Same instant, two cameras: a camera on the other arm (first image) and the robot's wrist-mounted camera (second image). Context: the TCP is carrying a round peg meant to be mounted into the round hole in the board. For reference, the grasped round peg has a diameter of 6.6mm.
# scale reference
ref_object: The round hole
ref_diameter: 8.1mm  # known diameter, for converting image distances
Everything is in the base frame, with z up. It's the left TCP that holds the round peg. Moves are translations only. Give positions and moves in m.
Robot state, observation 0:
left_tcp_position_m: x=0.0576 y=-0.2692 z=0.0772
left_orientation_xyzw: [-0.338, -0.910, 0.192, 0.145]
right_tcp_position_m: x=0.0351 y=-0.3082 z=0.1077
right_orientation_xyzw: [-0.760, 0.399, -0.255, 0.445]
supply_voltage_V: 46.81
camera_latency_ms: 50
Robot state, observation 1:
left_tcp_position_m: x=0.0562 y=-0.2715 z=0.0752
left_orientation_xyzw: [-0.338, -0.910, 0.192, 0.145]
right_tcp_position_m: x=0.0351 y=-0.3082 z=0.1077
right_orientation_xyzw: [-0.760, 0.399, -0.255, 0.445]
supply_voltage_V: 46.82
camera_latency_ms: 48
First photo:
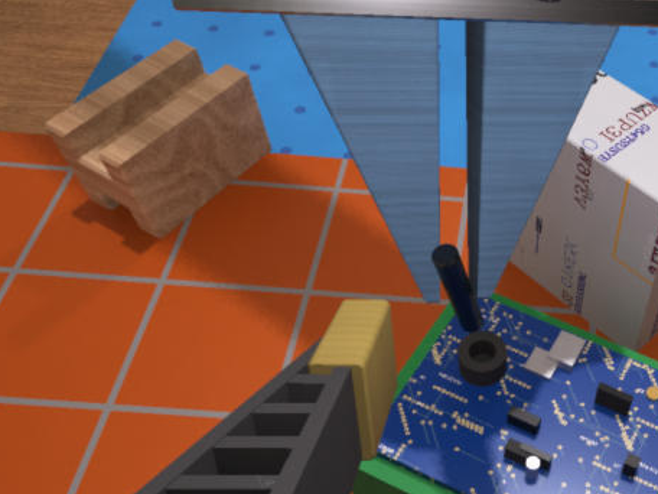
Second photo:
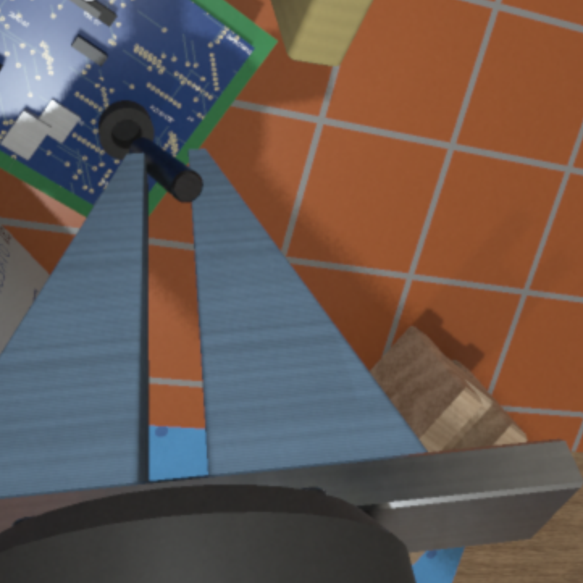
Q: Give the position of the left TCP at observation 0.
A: x=0.0576 y=-0.2692 z=0.0772
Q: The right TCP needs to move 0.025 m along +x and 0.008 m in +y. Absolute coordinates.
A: x=0.0601 y=-0.3002 z=0.1077
